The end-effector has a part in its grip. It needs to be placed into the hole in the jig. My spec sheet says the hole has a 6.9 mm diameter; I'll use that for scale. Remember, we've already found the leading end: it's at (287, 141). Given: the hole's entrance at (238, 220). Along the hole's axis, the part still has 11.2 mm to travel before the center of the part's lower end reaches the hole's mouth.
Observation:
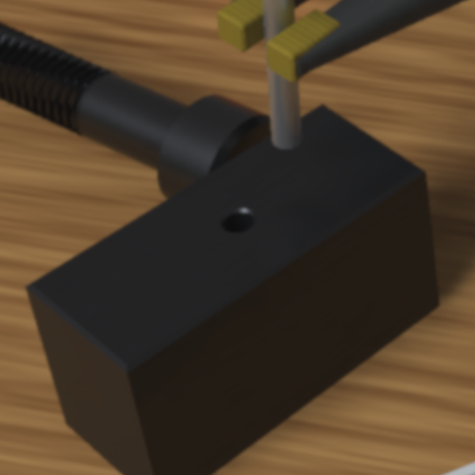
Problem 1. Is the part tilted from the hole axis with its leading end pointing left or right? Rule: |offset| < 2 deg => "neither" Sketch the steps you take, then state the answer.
Leading end at (287, 141)
30 mm back along its center line: (281, 44)
If it were straight, that would be at (270, 39)
The difference has a component of 9.2 px right
At about 4.65 px/mm, that's 9.2 / 4.65 = 2.0 mm
Its top leans asin(2.0 / 30) = 4° that way, so its leading end points left
=> Left
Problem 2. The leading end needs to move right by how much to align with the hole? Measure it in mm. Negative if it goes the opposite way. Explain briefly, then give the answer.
Leading end at (287, 141), hole at (238, 220)
Gap along the axis ≈ 11.2 mm
Pushed straight in, it lands at (293, 177)
Its miss has a component of 61.2 px right
Scale that way ≈ 4.46 px/mm
Offset = 61.2 / 4.46 = 13.7 mm
=> -13.7
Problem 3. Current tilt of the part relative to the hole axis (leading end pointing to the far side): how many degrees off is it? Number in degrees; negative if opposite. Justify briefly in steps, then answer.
If it were straight, the part would be seen about 50° from end-on
It's seen about 45° from end-on
Its top leans 50 - 45 = 5° to the near side, so its leading end points to the far side
=> 5
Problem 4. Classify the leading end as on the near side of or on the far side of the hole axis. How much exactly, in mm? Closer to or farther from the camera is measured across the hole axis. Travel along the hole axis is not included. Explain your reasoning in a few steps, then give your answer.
Leading end at (287, 141), hole at (238, 220)
Gap along the axis ≈ 11.2 mm
Pushed straight in, it lands at (293, 177)
Its miss has a component of 31.9 px to the far side
Scale that way ≈ 2.88 px/mm
Offset = 31.9 / 2.88 = 11.1 mm
=> Far side, 11.1 mm
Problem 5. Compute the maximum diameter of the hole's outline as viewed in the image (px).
31 px
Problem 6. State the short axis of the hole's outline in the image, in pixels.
20 px
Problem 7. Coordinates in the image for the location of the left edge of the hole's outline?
(223, 223)
